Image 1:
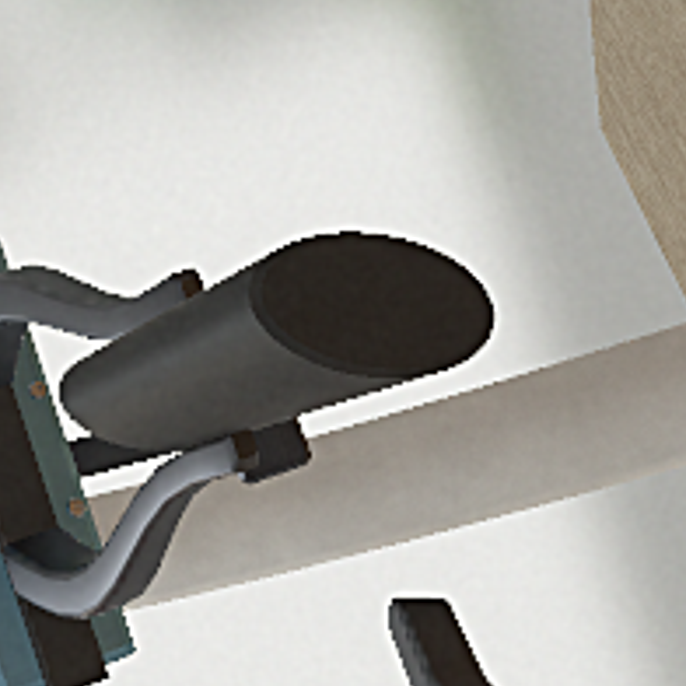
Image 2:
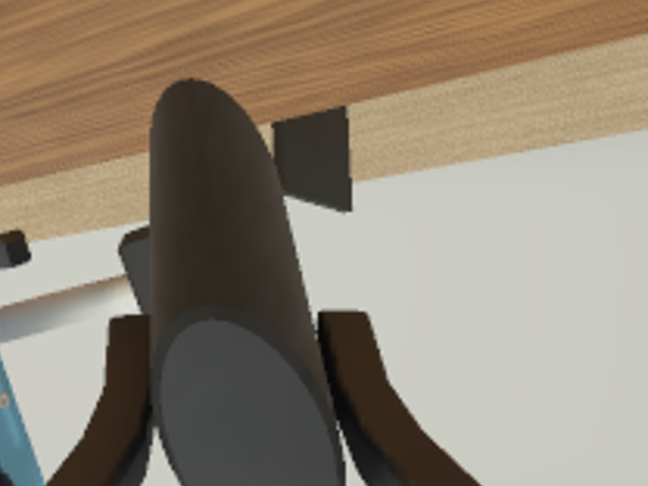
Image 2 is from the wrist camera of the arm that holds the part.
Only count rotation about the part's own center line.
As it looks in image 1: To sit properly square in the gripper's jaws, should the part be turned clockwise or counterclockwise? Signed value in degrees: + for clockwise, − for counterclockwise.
-18
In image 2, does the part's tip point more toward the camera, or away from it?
away
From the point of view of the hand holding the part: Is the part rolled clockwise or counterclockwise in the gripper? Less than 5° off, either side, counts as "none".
counterclockwise
